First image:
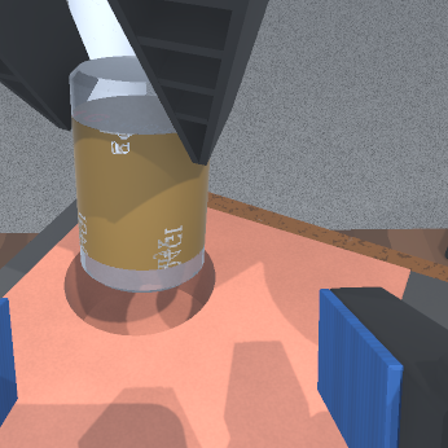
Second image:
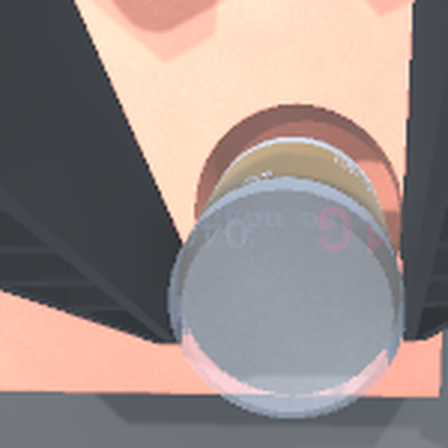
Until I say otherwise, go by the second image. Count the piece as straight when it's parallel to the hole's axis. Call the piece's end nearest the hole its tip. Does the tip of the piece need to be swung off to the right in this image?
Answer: Yes.
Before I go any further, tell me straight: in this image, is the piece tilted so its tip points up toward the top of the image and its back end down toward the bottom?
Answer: Yes
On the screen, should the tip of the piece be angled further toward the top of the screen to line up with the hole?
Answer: No
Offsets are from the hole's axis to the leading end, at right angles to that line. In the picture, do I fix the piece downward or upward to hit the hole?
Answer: Fix it upward in the picture.
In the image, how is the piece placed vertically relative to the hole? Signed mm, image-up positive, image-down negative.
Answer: -1.8 mm
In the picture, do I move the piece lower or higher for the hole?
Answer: Move it higher in the picture.
